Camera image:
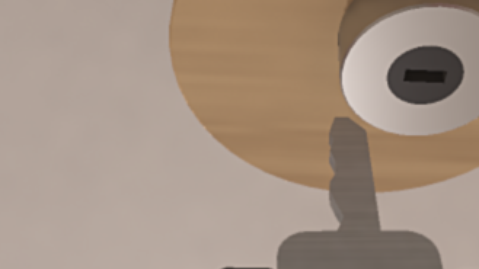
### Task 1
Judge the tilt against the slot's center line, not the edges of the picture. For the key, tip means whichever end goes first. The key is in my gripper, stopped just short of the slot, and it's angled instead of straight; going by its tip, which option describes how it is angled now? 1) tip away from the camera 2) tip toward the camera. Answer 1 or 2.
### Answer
1

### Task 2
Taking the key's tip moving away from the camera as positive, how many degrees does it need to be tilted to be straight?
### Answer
-2°

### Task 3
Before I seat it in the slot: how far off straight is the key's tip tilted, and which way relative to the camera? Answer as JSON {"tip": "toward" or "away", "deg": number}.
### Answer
{"tip": "away", "deg": 2}

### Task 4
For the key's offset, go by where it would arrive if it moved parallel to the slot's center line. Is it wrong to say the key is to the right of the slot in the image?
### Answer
Yes

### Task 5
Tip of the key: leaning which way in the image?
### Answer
Left

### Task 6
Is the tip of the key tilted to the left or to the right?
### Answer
The tip is tilted to the left.

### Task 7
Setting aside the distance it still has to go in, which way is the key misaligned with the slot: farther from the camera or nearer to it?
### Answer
Nearer
